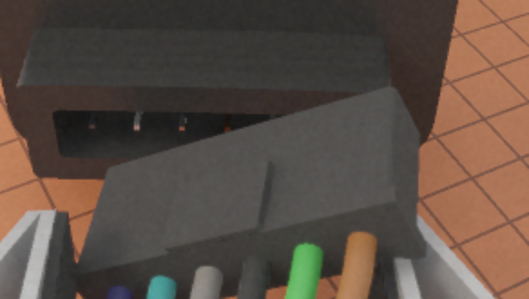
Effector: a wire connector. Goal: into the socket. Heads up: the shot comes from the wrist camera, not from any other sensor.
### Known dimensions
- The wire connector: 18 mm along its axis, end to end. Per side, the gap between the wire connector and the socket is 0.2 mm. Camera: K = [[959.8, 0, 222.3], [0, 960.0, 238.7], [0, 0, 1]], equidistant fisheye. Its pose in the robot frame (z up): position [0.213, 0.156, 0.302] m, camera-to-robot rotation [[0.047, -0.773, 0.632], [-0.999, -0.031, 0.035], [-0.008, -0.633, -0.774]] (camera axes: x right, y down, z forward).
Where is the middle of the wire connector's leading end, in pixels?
(256, 151)
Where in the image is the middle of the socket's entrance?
(203, 137)
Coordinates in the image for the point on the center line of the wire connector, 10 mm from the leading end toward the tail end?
(244, 214)
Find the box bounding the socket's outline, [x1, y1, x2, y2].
[51, 109, 357, 165]
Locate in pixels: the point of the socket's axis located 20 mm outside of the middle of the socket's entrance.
(193, 257)
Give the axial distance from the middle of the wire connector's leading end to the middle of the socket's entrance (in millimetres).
8.5
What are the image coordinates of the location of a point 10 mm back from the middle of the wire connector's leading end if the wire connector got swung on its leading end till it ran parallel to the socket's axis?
(254, 214)
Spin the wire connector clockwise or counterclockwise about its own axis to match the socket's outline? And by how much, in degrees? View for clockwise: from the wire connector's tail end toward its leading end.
29° clockwise
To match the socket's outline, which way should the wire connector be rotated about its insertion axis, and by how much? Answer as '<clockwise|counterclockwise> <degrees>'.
clockwise 29
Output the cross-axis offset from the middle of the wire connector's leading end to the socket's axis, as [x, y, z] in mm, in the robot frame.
[0.0, 6.9, -6.2]
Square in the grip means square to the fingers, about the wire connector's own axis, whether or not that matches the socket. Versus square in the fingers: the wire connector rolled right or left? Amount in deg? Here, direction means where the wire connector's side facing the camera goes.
29° left
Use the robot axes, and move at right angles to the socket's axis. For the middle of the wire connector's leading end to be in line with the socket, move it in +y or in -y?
+y
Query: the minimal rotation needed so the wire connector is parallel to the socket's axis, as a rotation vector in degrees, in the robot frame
[0, 0, 6]
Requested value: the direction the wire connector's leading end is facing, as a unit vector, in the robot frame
[0.99, -0.11, 0.00]
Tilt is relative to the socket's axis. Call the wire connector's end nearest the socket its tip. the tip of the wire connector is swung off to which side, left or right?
right
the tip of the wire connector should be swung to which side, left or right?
left
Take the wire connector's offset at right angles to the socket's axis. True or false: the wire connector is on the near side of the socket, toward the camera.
True
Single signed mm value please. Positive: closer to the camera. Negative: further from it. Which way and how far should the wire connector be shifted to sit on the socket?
-6.6
